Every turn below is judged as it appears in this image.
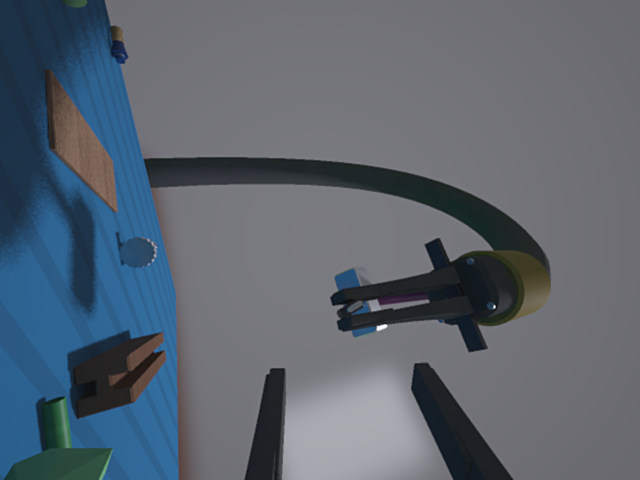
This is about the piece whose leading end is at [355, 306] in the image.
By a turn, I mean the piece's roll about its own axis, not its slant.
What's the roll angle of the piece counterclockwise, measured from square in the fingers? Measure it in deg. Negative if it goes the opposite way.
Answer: 16
